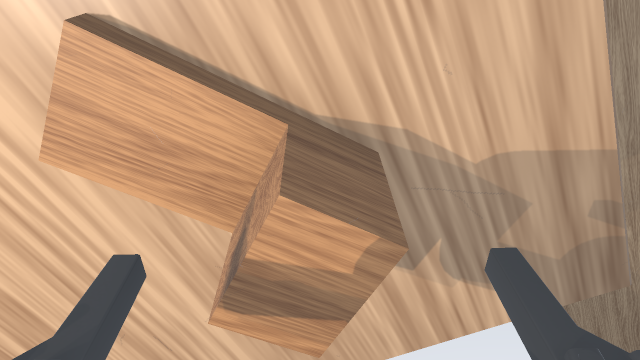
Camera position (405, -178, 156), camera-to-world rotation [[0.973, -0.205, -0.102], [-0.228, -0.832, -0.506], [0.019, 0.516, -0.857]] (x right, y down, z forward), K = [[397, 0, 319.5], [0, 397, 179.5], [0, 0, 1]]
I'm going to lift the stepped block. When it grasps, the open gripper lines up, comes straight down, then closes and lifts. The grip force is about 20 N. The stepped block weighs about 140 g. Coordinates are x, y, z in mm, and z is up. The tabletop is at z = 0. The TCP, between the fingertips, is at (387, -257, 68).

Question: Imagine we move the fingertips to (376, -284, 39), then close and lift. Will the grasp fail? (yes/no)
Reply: no
